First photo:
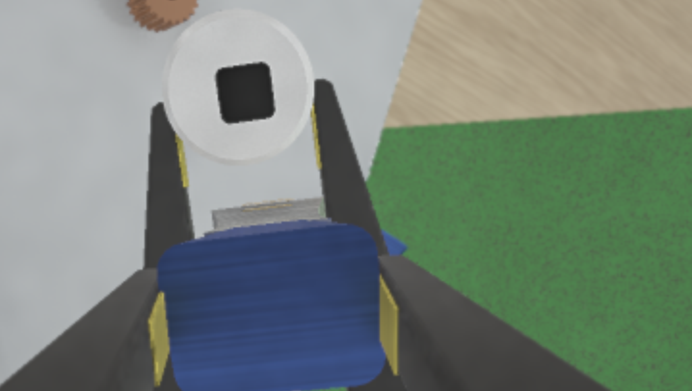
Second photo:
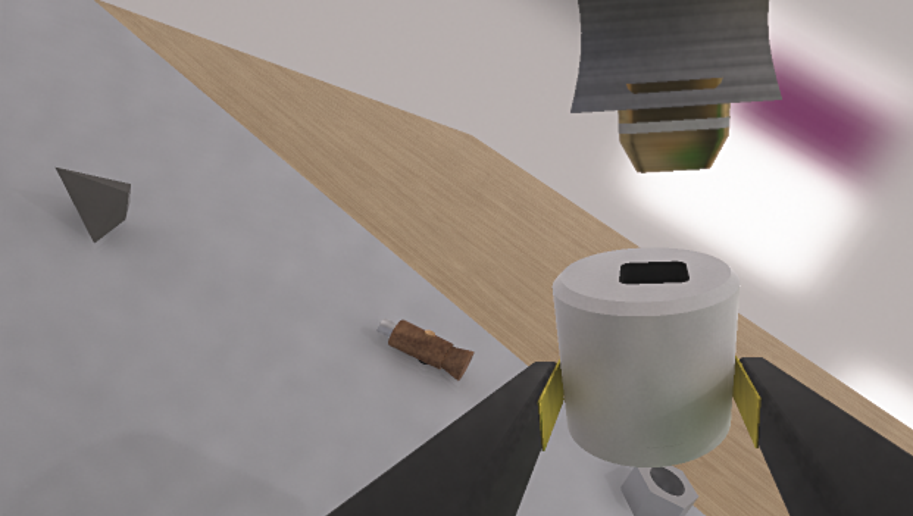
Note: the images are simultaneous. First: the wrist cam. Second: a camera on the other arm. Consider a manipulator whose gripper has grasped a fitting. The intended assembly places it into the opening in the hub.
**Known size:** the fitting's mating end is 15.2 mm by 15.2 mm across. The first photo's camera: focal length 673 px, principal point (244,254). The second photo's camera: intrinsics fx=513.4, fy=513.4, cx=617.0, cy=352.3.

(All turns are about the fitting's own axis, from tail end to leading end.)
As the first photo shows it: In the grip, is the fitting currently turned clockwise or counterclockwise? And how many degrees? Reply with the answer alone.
counterclockwise, 4 degrees
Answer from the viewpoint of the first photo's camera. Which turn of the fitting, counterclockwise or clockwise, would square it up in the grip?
clockwise
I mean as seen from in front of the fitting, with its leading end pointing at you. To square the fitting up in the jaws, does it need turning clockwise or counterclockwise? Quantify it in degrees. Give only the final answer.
counterclockwise, 4 degrees
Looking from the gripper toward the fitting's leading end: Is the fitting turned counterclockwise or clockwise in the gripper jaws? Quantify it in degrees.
counterclockwise, 4 degrees
